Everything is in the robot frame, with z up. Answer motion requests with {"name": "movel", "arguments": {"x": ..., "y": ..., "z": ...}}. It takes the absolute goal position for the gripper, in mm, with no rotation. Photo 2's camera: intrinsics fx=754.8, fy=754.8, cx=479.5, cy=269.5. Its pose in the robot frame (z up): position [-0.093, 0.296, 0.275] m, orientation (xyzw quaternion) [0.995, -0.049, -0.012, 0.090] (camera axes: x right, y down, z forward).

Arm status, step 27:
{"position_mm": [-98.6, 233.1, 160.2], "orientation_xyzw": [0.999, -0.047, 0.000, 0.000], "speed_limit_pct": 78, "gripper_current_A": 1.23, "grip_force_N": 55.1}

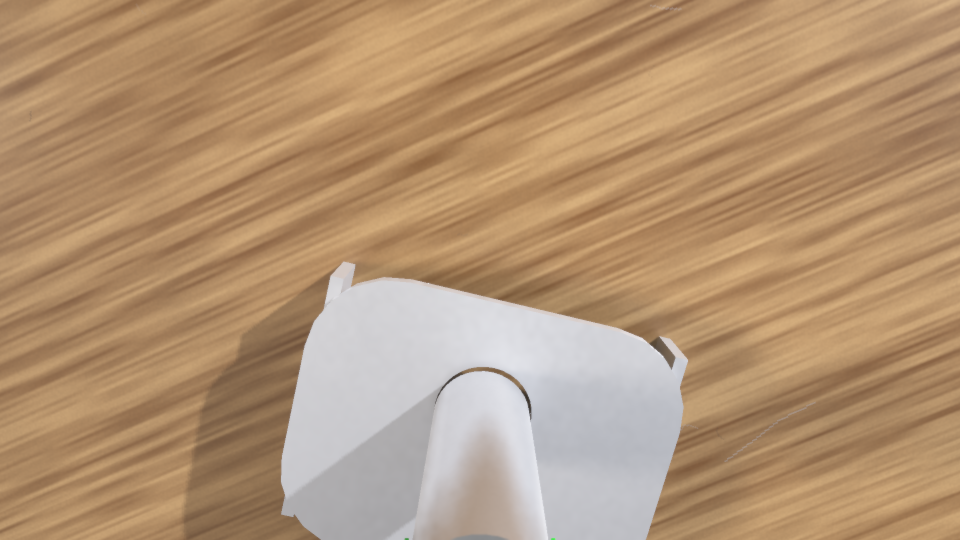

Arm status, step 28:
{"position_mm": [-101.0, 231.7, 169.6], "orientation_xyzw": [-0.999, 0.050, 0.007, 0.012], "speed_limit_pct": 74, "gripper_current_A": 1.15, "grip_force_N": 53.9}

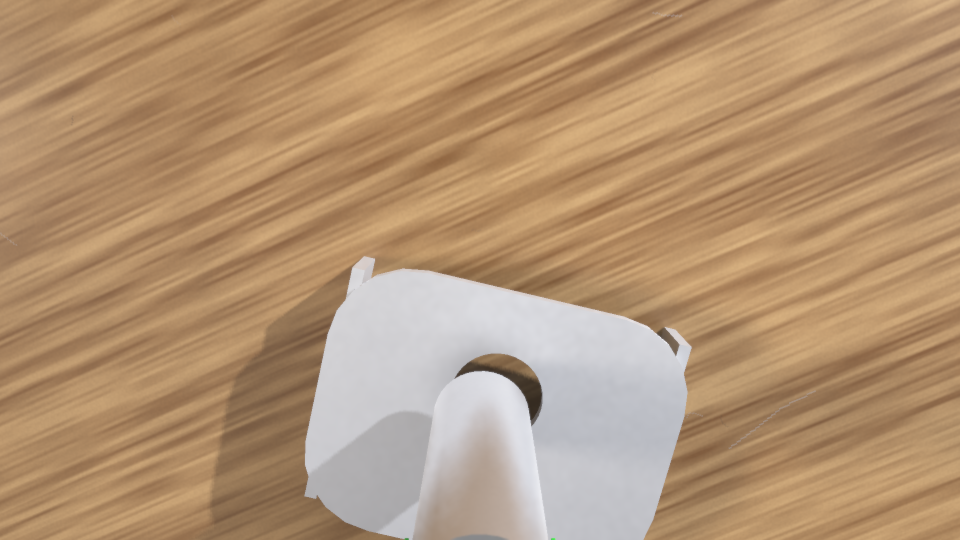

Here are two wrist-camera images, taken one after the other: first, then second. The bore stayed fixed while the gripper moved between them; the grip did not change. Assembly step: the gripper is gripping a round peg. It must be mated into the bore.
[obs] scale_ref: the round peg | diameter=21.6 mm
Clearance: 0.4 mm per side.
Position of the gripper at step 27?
[-98.6, 233.1, 160.2]
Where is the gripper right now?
[-101.0, 231.7, 169.6]
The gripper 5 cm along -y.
{"name": "movel", "arguments": {"x": -101.0, "y": 181.7, "z": 169.6}}
